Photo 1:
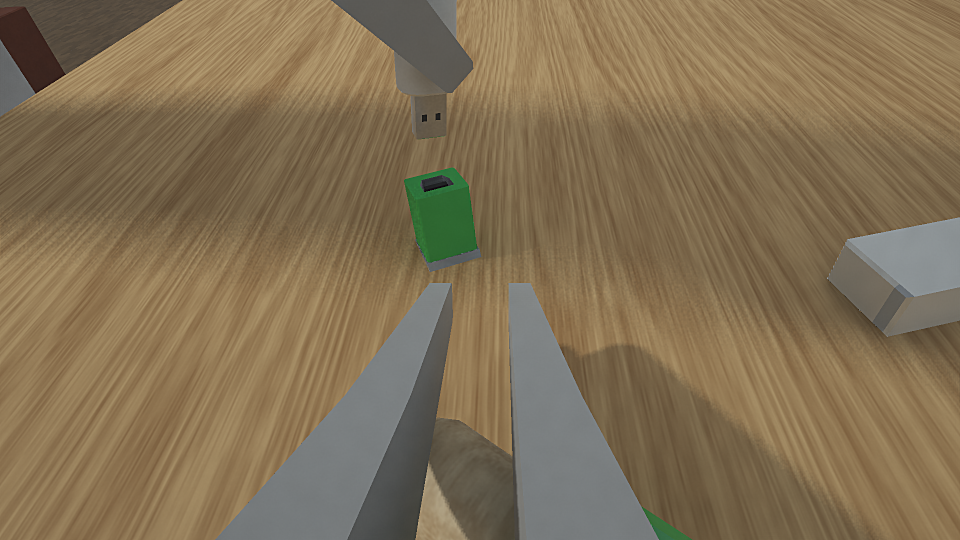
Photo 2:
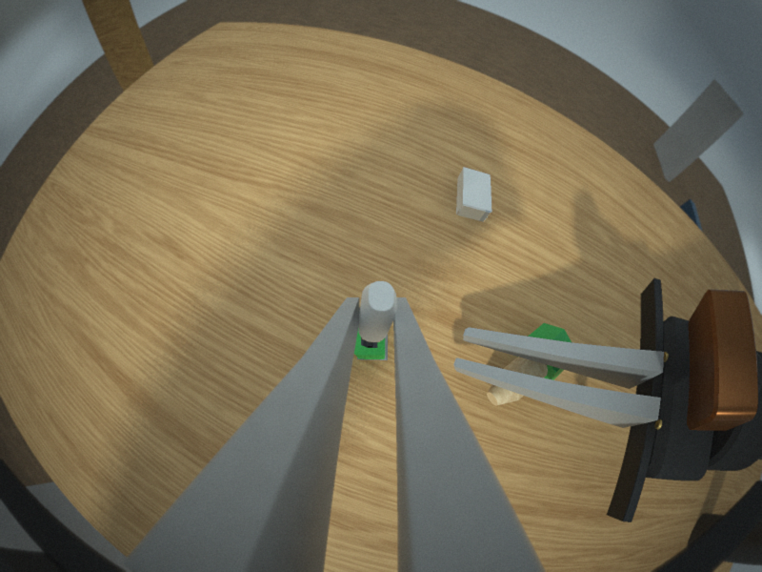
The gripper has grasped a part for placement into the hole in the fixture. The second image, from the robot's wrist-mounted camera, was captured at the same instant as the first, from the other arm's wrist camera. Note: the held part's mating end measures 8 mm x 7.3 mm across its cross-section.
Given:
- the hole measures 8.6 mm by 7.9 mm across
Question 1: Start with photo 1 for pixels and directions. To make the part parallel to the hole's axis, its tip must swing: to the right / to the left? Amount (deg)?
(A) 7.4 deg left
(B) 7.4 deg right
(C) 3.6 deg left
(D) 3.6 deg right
B
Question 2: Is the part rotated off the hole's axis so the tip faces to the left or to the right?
left
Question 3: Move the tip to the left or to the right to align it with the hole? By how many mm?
0 mm
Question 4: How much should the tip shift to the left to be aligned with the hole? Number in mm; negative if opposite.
0
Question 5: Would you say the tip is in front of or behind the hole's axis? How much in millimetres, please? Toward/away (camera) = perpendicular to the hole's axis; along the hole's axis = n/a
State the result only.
1 mm in front
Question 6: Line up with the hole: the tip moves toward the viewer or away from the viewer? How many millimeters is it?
1 mm away
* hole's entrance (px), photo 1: (435, 182)
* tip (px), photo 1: (427, 132)
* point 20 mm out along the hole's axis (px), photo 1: (423, 112)
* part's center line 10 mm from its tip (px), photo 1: (426, 95)
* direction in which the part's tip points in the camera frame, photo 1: [-0.04, 0.77, 0.64]
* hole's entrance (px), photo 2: (369, 339)
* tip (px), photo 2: (370, 333)
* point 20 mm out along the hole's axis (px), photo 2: (366, 331)
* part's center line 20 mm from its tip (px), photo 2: (375, 317)
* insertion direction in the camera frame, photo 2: [0.02, 0.34, 0.94]
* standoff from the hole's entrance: 15 mm
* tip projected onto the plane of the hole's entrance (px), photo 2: (372, 338)
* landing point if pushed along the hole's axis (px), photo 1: (437, 184)
